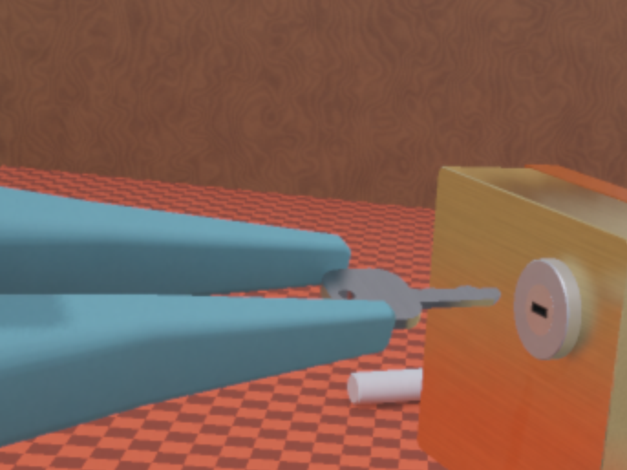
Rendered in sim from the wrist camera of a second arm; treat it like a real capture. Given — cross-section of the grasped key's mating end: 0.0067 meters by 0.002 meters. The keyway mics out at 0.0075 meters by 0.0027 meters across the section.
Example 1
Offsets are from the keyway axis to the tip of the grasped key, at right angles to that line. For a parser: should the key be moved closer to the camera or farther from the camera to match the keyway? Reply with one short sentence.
It should be moved closer to the camera.
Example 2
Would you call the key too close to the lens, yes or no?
No
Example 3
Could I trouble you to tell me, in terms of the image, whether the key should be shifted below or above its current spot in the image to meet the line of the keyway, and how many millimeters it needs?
Below, 4 mm
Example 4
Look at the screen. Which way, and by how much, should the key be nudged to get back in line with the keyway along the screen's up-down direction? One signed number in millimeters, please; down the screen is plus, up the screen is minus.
+4 mm
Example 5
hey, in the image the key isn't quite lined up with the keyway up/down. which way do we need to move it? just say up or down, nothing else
down
